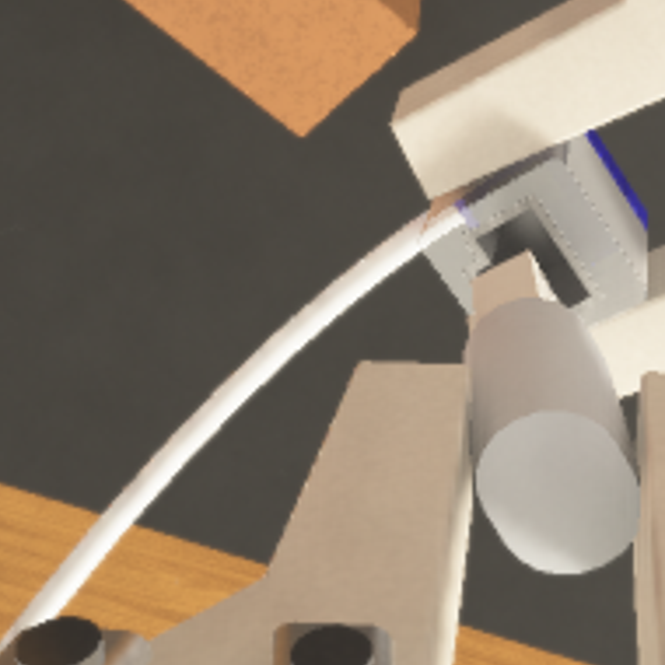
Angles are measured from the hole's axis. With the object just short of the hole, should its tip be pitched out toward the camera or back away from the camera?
Out toward the camera
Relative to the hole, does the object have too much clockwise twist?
Yes.
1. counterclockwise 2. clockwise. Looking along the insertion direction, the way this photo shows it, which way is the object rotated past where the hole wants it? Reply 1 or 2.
2
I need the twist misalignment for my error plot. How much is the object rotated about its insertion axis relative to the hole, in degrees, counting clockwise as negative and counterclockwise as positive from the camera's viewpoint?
-5°
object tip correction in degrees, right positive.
7
